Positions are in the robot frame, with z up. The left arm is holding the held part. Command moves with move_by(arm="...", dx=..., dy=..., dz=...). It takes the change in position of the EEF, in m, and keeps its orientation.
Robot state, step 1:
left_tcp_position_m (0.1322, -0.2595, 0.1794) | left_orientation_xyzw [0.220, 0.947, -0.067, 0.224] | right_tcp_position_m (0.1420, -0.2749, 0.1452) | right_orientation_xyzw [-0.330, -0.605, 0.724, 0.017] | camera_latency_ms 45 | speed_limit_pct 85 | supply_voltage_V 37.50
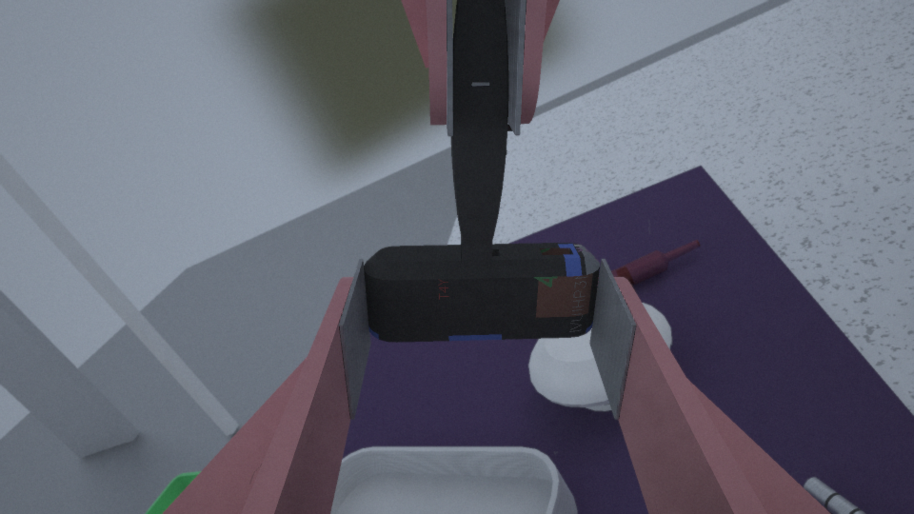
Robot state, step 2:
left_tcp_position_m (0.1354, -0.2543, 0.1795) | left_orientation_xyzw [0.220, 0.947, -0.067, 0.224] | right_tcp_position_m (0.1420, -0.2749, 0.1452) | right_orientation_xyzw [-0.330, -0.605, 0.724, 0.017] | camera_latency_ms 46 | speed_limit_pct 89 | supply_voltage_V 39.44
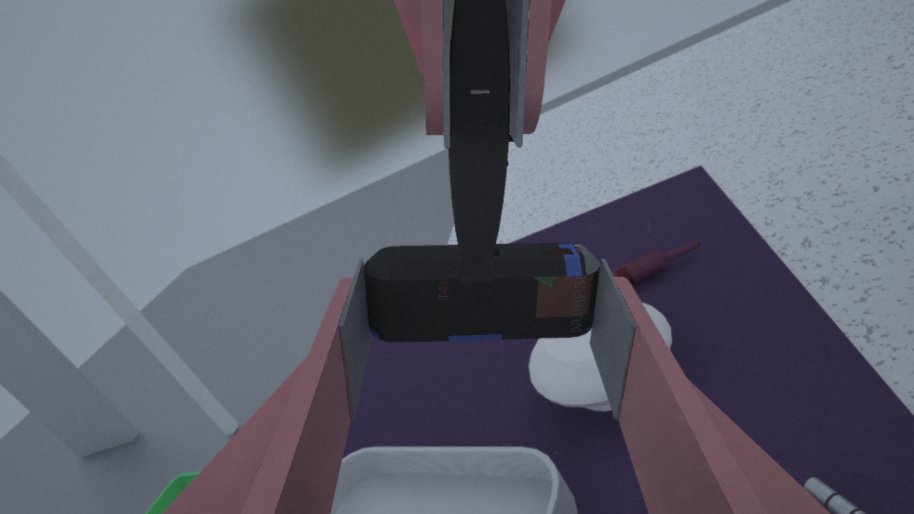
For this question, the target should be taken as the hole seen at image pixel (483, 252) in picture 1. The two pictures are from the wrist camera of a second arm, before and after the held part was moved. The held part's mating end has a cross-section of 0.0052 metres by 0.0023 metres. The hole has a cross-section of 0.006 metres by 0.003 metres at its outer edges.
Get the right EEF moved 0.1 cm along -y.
move_by(arm="right", dx=0.0000, dy=-0.0010, dz=0.0000)
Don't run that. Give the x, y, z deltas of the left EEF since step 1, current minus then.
(0.0032, 0.0052, 0.0001)
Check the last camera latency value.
46 ms
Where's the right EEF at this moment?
(0.1420, -0.2749, 0.1452)
